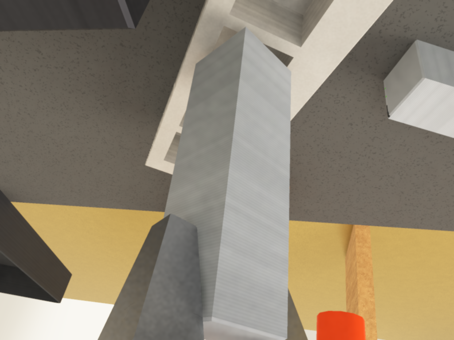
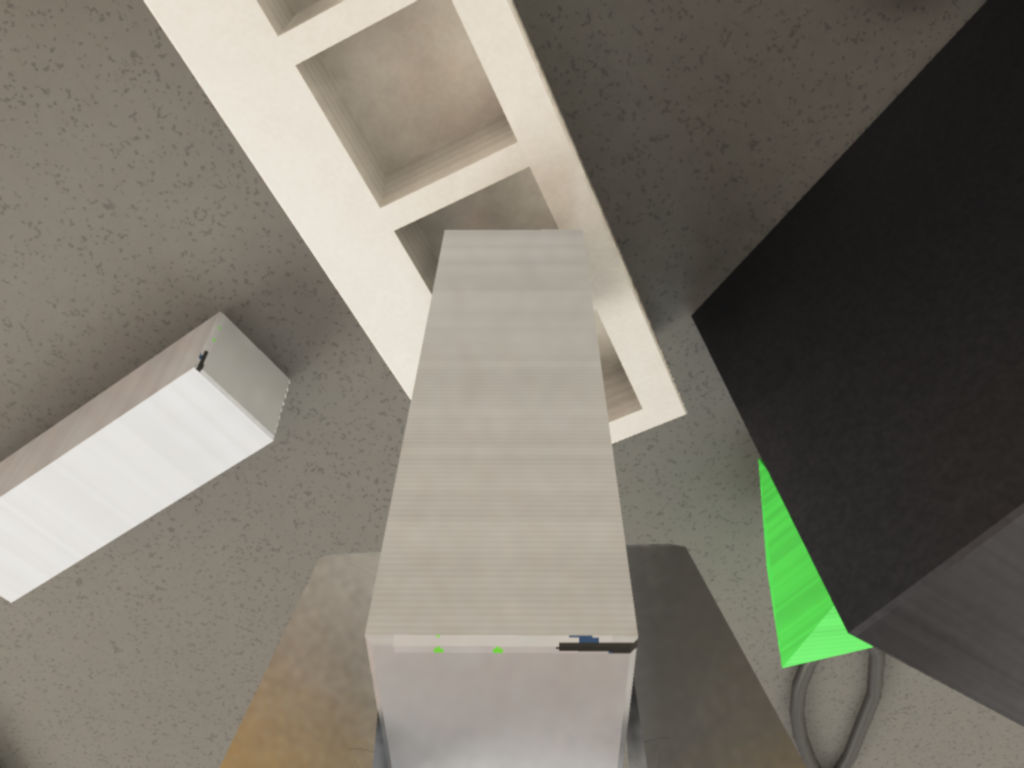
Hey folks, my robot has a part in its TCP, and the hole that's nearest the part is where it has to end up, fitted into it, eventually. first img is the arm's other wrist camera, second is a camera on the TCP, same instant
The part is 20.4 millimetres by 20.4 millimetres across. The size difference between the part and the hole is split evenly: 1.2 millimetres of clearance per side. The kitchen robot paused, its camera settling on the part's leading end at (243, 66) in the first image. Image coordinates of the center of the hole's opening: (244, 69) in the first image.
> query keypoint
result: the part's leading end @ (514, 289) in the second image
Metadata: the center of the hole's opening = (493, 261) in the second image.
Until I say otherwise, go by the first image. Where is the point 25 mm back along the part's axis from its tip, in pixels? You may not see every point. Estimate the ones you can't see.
(236, 131)
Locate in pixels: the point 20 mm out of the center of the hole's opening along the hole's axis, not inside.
(234, 114)
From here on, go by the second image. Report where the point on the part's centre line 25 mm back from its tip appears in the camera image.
(511, 379)
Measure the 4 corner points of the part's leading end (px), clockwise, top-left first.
(449, 232), (578, 231), (574, 342), (455, 342)
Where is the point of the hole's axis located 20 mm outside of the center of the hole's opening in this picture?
(499, 324)
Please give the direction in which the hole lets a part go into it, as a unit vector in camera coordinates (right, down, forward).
[-0.06, -0.56, 0.83]
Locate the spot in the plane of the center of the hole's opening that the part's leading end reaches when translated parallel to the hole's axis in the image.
(512, 278)
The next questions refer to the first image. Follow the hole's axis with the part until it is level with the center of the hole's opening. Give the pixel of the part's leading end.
(245, 58)
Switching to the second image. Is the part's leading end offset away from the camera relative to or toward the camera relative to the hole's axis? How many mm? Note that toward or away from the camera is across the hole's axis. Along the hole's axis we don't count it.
3 mm away
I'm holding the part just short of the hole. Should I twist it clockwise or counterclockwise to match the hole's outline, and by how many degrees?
Counterclockwise, 24 degrees.
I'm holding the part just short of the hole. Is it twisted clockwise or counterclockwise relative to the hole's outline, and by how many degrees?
Clockwise, 24 degrees.
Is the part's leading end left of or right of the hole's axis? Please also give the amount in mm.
3 mm right
